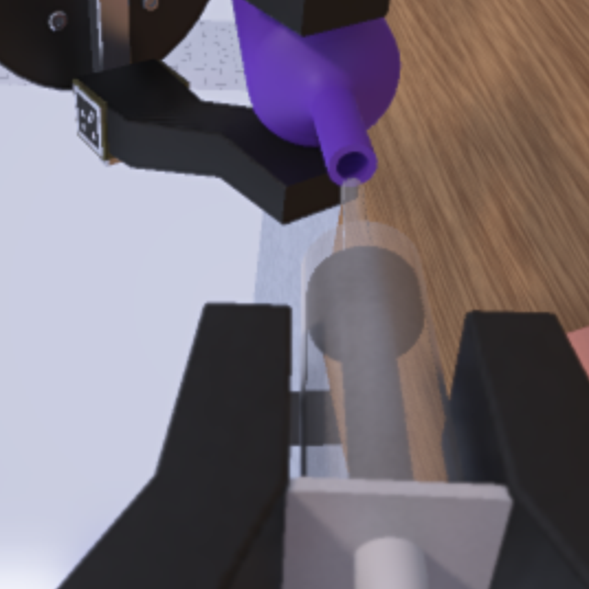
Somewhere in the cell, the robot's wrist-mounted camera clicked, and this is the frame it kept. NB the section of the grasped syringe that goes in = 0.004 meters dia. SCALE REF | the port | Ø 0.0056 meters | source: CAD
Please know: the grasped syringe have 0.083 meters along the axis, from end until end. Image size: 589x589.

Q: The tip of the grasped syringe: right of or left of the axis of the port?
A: left
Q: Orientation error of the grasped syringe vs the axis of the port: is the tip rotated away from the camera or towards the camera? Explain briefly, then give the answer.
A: Tip at [352, 187]
50 mm back along its center line: [375, 420]
If it were straight, that would be at [433, 447]
The difference has a component of 36.8 px towards the camera
At about 6.0 px/mm, that's 36.8 / 6.0 = 6.1 mm
Its back end leans asin(6.1 / 50) = 7° that way, so its tip points away from the camera
So: away
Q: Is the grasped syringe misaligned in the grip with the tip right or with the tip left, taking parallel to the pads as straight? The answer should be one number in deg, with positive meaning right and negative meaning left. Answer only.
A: 0
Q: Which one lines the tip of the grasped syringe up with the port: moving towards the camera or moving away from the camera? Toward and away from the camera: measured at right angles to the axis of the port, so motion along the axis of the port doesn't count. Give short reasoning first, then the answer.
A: Tip at [352, 187], port at [352, 165]
Gap along the axis ≈ 17.3 mm
Pushed straight in, it lands at [334, 129]
Its miss has a component of 40.3 px towards the camera
Scale that way ≈ 5.04 px/mm
Offset = 40.3 / 5.04 = 8.0 mm
So: away
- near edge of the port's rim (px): [348, 152]
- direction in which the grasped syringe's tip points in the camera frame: [0.06, -0.59, 0.80]
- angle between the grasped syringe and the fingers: 0°
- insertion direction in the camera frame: [-0.07, -0.66, 0.75]
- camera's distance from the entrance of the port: 15.2 cm
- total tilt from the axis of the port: 9°
